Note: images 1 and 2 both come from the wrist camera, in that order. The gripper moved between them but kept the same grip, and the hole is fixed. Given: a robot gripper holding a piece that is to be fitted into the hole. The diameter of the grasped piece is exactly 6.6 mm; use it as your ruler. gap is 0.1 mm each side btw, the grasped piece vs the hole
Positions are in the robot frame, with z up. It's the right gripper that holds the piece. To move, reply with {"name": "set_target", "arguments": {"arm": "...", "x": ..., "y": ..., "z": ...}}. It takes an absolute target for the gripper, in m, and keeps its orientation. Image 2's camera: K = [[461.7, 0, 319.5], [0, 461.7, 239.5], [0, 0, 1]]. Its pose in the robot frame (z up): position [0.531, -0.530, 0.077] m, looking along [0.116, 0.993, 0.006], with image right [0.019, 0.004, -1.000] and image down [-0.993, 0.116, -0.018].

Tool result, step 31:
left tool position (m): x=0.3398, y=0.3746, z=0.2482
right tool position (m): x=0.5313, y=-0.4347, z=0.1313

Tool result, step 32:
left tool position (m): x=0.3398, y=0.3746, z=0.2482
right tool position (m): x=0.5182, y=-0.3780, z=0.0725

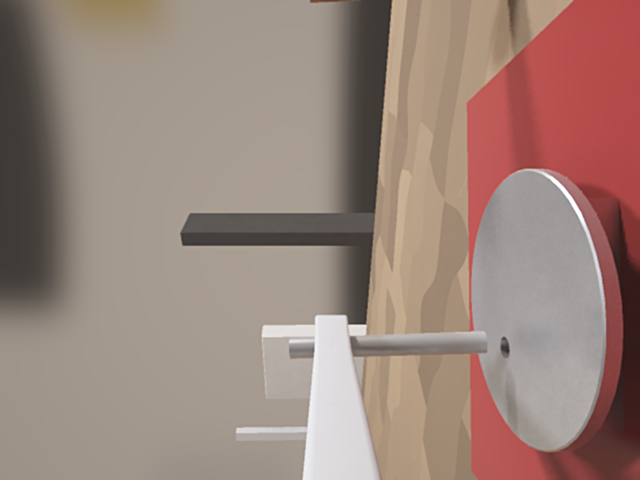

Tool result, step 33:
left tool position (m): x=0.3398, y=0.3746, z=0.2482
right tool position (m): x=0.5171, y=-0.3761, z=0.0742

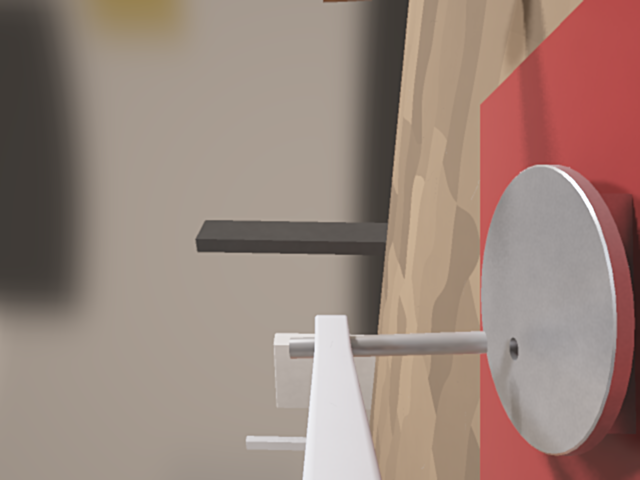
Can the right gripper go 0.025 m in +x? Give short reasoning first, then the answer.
Now at x=0.5171, y=-0.3761, z=0.0742
Move by x=0.0250, y=0.0000, z=0.0000
x: 0.5171 + 0.0250 = 0.5421
y: -0.3761 + 0.0000 = -0.3761
z: 0.0742 + 0.0000 = 0.0742
=> {"name": "set_target", "arguments": {"arm": "right", "x": 0.5421, "y": -0.3761, "z": 0.0742}}
